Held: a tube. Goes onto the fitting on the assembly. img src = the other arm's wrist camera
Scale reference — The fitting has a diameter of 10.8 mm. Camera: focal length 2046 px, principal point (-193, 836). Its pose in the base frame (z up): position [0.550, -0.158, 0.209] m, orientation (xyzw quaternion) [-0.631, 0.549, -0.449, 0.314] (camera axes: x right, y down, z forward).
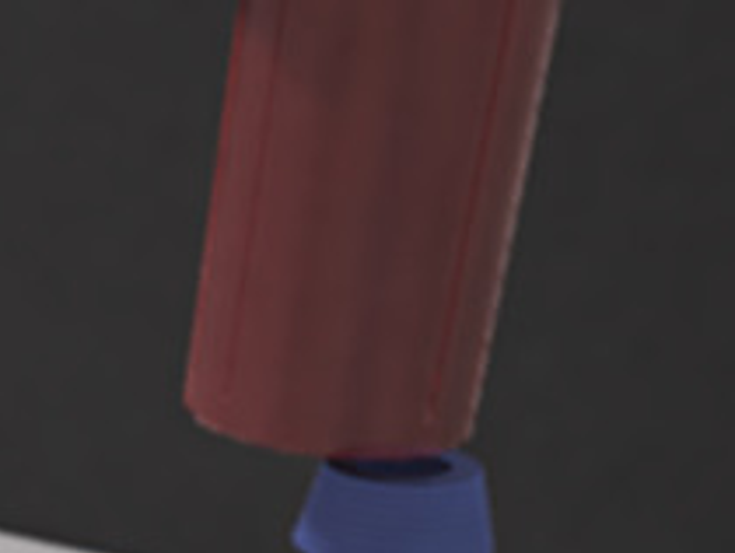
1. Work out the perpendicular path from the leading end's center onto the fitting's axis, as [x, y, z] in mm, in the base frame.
[-0.7, -4.2, 1.0]
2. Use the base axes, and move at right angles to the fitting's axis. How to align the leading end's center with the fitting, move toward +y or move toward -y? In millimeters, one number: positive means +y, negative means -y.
-4.2
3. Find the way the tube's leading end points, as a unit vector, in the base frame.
[0.07, -0.18, -0.98]
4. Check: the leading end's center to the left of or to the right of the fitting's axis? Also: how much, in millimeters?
4.3 mm left
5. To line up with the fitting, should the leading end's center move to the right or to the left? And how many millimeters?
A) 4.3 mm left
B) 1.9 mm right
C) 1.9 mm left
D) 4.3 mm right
D
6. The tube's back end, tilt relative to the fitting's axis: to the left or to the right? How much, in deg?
3.8° right
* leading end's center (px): (325, 418)
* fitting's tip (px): (402, 463)
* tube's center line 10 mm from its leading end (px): (357, 231)
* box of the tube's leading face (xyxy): [185, 378, 467, 462]
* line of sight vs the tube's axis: 74.2°
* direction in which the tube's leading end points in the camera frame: [-0.05, 0.88, 0.48]
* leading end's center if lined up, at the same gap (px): (407, 420)
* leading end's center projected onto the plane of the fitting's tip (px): (320, 461)
